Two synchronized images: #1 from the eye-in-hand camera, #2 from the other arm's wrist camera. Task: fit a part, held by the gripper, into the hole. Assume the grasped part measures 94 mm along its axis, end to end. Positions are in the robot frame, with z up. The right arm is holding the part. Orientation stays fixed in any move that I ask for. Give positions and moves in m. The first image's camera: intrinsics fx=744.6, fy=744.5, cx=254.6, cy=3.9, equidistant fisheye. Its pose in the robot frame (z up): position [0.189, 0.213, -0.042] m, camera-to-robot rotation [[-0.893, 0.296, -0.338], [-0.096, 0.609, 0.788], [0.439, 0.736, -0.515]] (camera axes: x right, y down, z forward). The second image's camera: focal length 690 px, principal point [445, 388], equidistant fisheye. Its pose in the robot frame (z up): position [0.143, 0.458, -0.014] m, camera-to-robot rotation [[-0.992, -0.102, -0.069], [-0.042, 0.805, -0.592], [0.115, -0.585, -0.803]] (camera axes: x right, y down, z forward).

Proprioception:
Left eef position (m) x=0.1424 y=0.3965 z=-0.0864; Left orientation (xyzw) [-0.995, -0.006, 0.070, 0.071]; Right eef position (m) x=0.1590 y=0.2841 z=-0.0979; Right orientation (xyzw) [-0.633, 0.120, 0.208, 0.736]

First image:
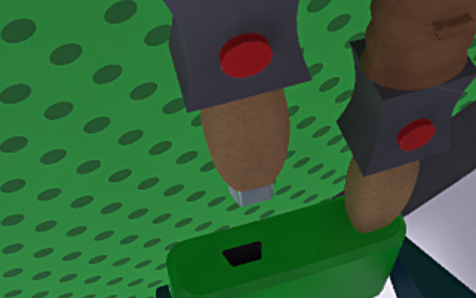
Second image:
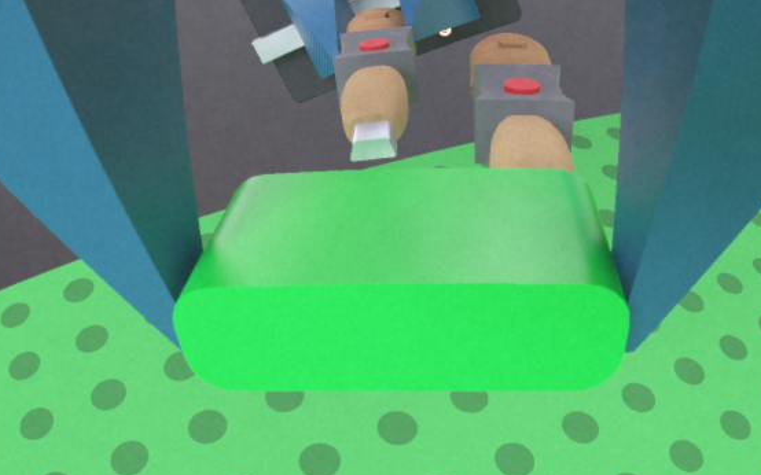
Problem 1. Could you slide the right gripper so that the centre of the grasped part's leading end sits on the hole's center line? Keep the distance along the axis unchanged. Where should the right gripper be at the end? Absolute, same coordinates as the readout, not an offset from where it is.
x=0.1608 y=0.2841 z=-0.0981
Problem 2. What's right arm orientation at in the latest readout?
[-0.633, 0.120, 0.208, 0.736]
